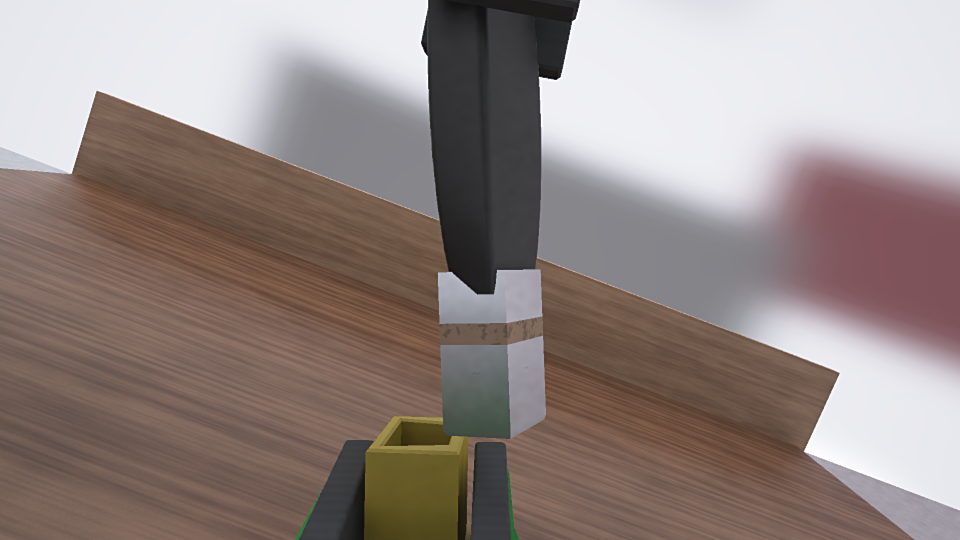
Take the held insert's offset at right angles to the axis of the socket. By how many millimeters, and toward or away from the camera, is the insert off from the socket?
12.0 mm toward the camera.
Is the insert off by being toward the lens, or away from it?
Toward the lens, 12.0 mm.
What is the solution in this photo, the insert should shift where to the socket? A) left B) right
A
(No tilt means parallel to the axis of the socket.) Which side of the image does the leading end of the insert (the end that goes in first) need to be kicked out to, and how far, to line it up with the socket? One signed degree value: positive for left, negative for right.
3°
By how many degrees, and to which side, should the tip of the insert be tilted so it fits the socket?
3° to the left
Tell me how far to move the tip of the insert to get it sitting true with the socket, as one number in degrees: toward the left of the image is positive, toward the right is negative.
3°
